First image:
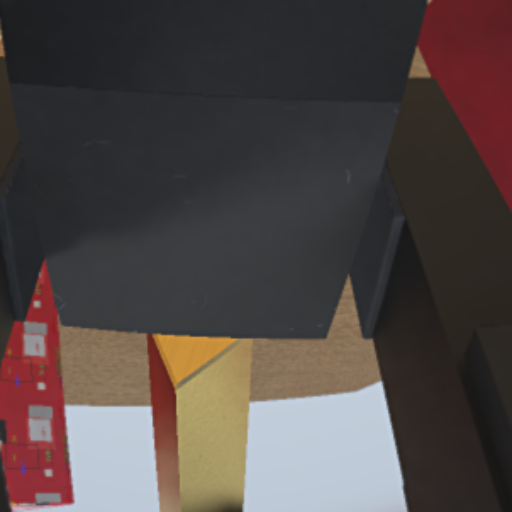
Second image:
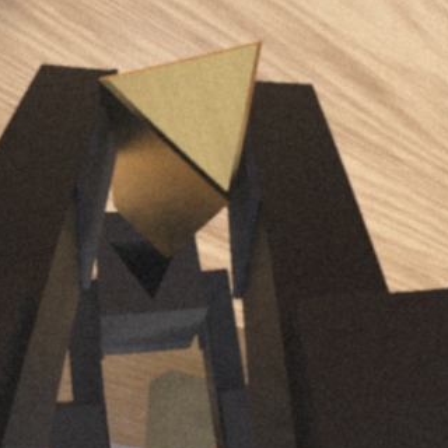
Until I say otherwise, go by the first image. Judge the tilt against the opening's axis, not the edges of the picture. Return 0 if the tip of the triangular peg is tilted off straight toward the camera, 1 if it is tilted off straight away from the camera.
1
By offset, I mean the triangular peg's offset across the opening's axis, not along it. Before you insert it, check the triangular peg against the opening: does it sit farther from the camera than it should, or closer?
Closer
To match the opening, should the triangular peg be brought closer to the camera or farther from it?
Farther
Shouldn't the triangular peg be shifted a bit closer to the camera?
No
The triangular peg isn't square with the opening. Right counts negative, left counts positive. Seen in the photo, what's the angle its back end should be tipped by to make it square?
2.5°
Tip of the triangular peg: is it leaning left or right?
Left.
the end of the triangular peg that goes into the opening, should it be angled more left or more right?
right
